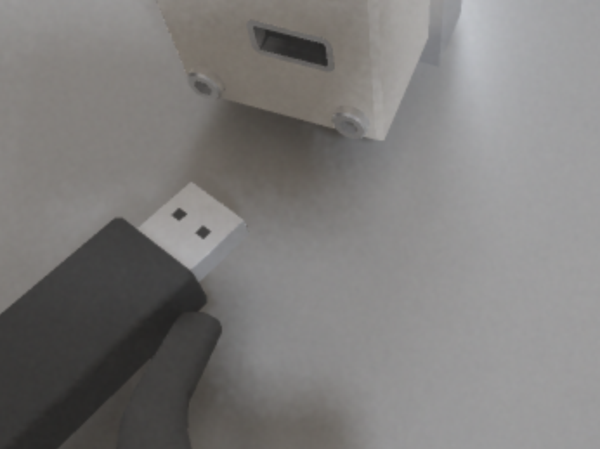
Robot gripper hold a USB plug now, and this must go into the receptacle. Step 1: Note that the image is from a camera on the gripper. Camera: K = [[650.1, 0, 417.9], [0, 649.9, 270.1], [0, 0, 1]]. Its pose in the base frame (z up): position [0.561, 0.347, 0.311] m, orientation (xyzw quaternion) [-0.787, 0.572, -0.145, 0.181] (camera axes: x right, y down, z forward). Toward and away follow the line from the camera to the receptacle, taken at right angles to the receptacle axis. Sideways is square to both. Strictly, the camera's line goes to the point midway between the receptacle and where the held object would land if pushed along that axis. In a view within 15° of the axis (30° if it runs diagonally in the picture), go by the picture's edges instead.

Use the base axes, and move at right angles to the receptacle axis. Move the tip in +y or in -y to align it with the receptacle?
-y
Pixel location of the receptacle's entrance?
[291, 46]
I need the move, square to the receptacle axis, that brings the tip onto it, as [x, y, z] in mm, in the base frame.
[0.0, -2.9, 10.8]
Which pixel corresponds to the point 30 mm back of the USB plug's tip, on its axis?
[70, 343]
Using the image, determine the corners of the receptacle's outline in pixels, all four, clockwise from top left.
[252, 25], [325, 43], [328, 67], [258, 49]
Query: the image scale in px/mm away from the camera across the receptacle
3.8
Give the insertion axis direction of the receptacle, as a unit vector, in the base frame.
[1.00, 0.00, 0.00]
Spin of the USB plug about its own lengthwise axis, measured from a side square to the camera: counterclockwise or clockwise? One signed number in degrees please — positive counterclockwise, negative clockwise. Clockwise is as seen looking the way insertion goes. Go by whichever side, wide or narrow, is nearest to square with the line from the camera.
33
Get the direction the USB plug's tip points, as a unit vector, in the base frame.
[0.94, -0.33, -0.02]
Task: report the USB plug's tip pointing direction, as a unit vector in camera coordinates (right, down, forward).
[0.60, -0.69, 0.39]
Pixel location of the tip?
[221, 207]
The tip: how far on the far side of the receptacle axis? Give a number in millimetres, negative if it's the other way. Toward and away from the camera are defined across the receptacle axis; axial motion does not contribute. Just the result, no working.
10.9
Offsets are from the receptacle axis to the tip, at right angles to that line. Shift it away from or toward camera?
Toward
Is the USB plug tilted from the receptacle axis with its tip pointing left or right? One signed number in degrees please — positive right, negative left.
18
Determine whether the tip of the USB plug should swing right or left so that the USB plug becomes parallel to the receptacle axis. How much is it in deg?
left, 18 deg
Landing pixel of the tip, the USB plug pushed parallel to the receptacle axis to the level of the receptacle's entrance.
[285, 88]
